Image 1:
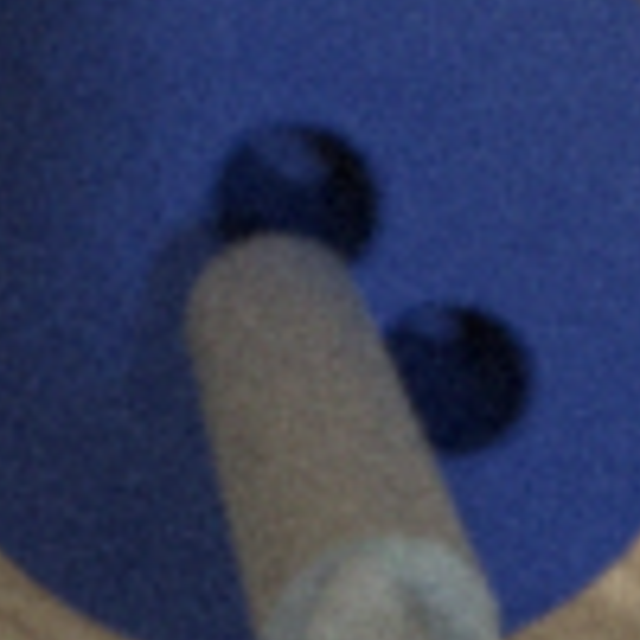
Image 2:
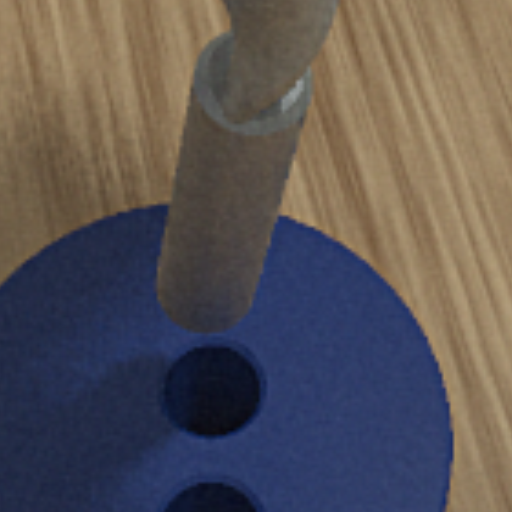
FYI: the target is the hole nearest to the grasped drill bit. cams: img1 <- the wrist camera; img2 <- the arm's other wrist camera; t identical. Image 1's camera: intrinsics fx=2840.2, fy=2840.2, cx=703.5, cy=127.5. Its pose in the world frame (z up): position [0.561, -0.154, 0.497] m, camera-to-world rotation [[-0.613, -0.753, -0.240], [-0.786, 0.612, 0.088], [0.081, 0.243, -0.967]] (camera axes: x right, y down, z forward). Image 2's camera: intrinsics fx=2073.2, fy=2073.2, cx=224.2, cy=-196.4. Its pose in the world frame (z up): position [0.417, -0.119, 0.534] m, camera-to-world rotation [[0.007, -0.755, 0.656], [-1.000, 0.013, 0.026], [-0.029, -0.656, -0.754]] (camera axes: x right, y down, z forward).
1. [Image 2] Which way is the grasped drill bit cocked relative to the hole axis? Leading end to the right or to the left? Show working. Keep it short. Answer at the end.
Leading end at (204, 289)
50 mm back along its center line: (253, 81)
If it were straight, that would be at (184, 29)
The difference has a component of 63.9 px to the right
At about 10.94 px/mm, that's 63.9 / 10.94 = 5.8 mm
Its rear end leans asin(5.8 / 50) = 7° that way, so its leading end points to the left
Answer: left
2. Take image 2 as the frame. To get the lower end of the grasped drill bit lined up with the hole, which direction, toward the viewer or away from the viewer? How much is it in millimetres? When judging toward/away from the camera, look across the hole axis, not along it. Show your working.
Image 2: leading end at (204, 289), hole at (211, 387)
Image 1: leading end at (273, 316), hole at (295, 209)
Let g be the gap along the axis, d the offset away from image 2's camera, and s the offset to the right in image 2
s ≈ 0.0 mm
In image 2 it looks 10.4 mm out along the axis: 0.43 g + 0.9 d = 10.4
In image 1 it looks 6.8 mm out along the axis: 0.28 g - 0.53 d - 0.8 s = 6.8
Solving: g = 24.2 mm, d = 0.0 mm
Answer: 0.0 mm
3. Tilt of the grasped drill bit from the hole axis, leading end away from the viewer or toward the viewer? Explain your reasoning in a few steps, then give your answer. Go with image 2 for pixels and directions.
If it were straight, the grasped drill bit would be seen about 28° from end-on
It's seen about 22° from end-on
Its rear end leans 28 - 22 = 6° toward the viewer, so its leading end points away from the viewer
Answer: away
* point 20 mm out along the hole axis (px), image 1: (276, 293)
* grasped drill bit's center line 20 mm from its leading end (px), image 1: (309, 424)
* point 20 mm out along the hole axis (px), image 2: (205, 308)
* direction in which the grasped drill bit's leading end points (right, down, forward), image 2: [-0.10, 0.57, 0.82]
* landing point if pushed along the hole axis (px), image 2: (211, 387)
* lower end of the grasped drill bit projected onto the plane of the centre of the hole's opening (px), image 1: (295, 210)
